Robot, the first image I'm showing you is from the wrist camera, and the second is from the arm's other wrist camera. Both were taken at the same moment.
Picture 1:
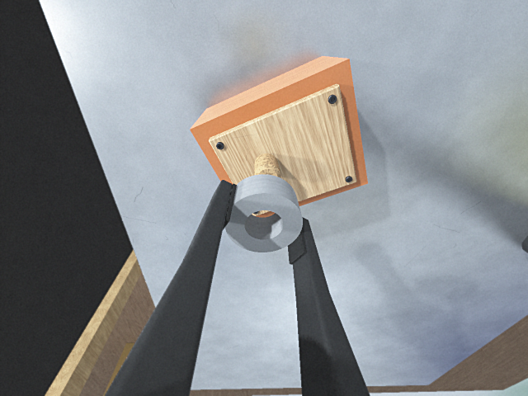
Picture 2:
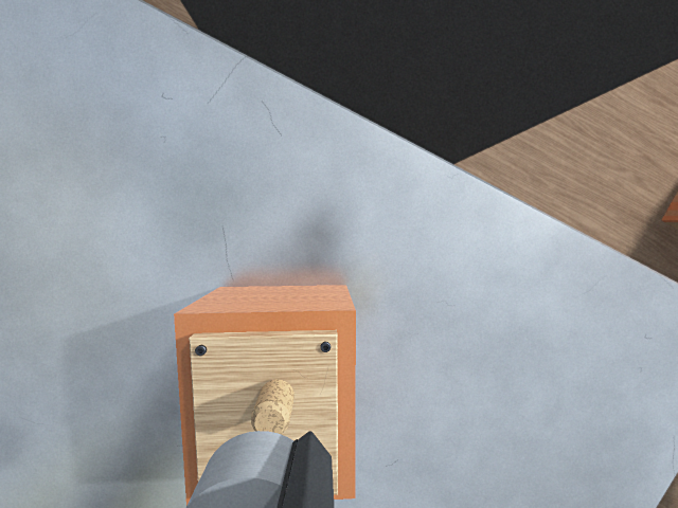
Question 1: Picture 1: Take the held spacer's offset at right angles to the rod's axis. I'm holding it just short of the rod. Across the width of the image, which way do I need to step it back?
To the right.
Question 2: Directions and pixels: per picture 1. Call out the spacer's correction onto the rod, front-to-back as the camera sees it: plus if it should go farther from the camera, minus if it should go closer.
+1.9 mm
